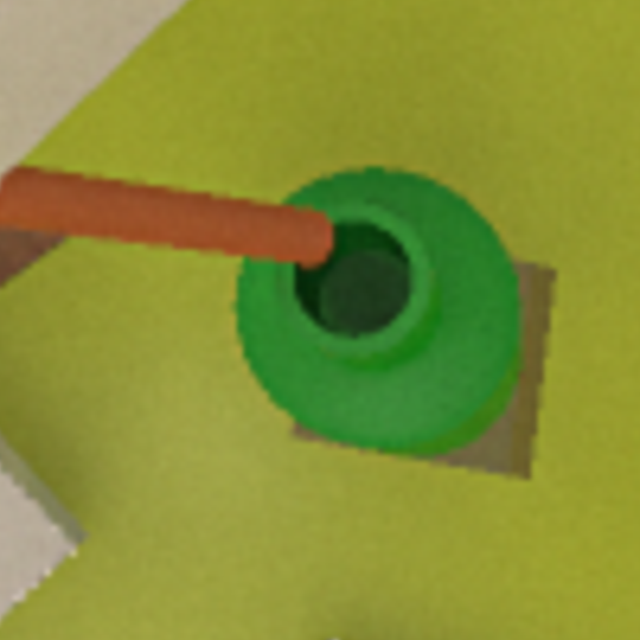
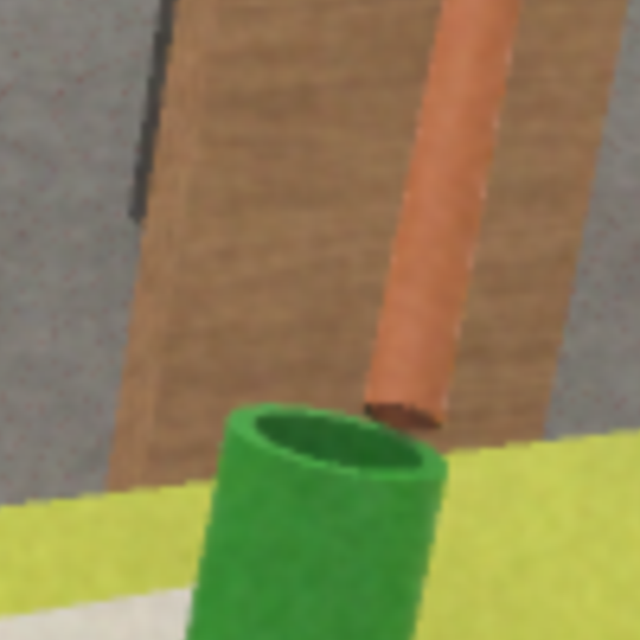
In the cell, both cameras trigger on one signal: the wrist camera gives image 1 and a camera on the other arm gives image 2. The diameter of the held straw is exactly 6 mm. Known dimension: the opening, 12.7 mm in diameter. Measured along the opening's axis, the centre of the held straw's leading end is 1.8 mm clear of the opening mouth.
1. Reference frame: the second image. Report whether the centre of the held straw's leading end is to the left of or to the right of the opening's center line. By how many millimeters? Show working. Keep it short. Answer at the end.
Tip at (402, 417), opening at (337, 441)
Gap along the axis ≈ 1.8 mm
Pushed straight in, it lands at (397, 440)
Its miss has a component of 58.6 px to the right
Scale that way ≈ 13.74 px/mm
Offset = 58.6 / 13.74 = 4.3 mm
=> right, 4.3 mm
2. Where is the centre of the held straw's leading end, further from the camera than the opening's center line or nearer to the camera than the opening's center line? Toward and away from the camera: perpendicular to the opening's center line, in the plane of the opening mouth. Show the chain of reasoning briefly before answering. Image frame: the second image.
Tip at (402, 417), opening at (337, 441)
Gap along the axis ≈ 1.8 mm
Pushed straight in, it lands at (397, 440)
Its miss has a component of 14.5 px further from the camera
Scale that way ≈ 3.46 px/mm
Offset = 14.5 / 3.46 = 4.2 mm
=> further
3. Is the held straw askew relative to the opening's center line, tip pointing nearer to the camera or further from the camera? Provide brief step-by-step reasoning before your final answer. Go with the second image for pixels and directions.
If it were straight, the held straw would be seen about 76° from end-on
It's seen about 109° from end-on
Its tail end leans 109 - 76 = 33° further from the camera, so its tip points nearer to the camera
=> nearer
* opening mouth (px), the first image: (352, 278)
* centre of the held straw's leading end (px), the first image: (311, 237)
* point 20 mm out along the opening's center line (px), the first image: (336, 258)
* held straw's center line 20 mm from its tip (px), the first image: (184, 219)
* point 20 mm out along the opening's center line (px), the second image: (389, 184)
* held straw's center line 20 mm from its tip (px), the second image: (447, 181)
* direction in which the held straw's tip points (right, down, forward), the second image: [-0.28, 0.87, -0.40]
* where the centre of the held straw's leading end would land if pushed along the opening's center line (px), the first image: (312, 239)
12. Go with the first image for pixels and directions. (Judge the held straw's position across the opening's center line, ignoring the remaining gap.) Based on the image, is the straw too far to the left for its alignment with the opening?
Yes
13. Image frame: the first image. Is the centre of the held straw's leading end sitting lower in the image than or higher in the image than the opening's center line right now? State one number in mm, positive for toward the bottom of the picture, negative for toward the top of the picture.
-4.4
